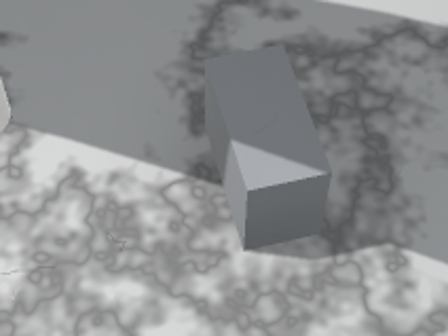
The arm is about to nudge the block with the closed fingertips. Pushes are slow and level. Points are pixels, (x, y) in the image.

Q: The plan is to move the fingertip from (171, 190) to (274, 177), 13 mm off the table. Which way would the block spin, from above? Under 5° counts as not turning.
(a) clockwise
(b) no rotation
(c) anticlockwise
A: c
